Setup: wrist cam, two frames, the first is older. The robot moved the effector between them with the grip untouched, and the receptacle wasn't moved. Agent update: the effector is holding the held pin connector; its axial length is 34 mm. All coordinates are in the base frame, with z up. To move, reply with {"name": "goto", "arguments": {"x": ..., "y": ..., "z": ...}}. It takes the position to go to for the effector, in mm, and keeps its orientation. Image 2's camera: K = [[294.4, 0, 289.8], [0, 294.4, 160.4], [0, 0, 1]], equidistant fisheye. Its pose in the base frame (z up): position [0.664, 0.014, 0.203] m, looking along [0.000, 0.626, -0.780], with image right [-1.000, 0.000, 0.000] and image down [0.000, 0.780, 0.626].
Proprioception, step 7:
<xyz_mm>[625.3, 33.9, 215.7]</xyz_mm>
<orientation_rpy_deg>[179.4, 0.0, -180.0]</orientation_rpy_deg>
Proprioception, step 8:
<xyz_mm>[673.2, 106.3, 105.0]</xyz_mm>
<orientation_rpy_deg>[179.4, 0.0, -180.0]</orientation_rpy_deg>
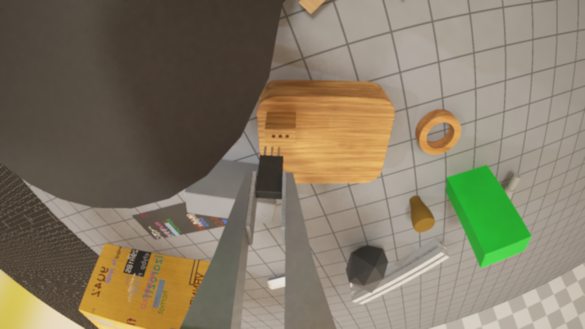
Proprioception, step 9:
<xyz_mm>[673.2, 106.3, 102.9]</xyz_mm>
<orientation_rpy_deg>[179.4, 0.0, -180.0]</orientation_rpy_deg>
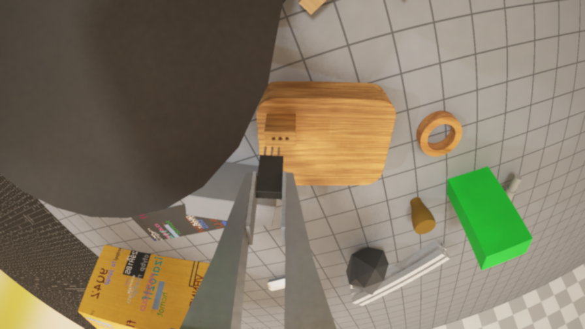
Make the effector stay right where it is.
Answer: {"name": "goto", "arguments": {"x": 673.2, "y": 106.3, "z": 102.9}}
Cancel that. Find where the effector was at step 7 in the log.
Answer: [625.3, 33.9, 215.7]
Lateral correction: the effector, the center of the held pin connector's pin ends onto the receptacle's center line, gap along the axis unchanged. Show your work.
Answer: Now at [673.2, 106.3, 102.9]
Move by [-4.2, -4.3, 0.0]
x: 673.2 - 4.2 = 669.0
y: 106.3 - 4.3 = 102.0
z: 102.9 + 0.0 = 102.9
So: {"name": "goto", "arguments": {"x": 669.0, "y": 102.0, "z": 102.9}}
